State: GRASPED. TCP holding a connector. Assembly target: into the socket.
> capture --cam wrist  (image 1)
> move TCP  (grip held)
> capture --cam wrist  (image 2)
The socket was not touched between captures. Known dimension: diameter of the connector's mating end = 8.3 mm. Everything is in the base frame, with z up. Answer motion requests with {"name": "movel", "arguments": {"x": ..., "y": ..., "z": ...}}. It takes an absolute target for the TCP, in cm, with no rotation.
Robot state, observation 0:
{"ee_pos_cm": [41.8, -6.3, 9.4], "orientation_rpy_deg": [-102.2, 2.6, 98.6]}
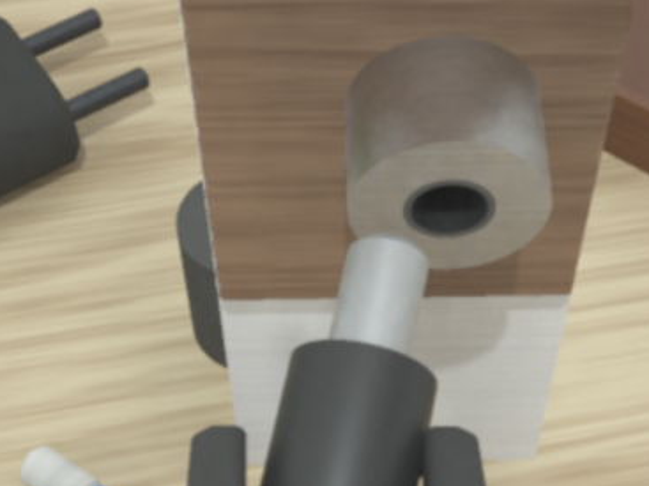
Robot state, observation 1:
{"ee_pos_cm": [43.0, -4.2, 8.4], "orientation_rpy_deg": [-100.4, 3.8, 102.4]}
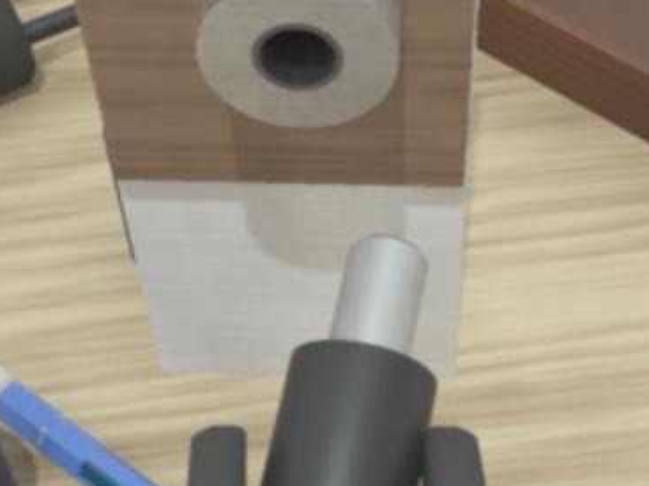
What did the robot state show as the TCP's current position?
[43.0, -4.2, 8.4]

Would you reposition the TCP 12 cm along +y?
{"name": "movel", "arguments": {"x": 43.0, "y": 7.8, "z": 8.4}}

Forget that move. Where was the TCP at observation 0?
[41.8, -6.3, 9.4]

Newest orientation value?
[-100.4, 3.8, 102.4]
